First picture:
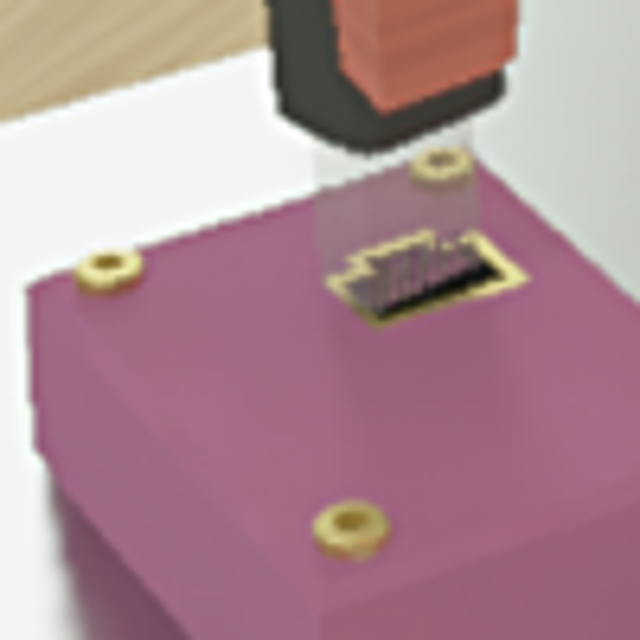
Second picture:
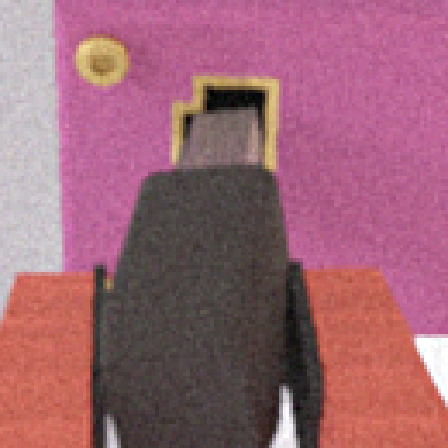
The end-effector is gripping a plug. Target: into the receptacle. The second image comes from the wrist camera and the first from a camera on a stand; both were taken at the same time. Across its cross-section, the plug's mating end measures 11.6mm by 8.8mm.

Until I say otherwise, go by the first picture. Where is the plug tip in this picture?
(402,276)

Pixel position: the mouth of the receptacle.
(425,280)

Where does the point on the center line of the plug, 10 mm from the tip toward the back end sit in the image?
(394,165)

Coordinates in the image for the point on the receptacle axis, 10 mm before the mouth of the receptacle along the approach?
(422,173)

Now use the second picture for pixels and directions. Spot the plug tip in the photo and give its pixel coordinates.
(234,157)

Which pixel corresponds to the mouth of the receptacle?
(234,135)

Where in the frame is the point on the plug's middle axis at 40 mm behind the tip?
(185,403)

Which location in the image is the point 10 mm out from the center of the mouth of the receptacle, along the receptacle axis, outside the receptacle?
(231,183)

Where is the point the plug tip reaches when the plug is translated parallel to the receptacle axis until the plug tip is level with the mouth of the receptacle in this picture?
(234,152)

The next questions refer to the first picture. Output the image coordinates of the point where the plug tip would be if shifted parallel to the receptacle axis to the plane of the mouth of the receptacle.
(402,288)

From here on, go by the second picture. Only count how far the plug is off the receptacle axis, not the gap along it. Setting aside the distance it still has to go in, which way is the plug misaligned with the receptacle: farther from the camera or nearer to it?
Farther

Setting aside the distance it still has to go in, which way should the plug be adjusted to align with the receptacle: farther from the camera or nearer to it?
Nearer

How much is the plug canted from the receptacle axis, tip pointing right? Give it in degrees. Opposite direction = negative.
4

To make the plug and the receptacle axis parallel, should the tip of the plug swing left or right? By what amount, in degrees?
left, 4°

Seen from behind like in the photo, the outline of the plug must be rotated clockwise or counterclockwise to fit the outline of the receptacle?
clockwise

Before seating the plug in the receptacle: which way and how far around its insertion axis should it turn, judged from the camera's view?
clockwise 11°
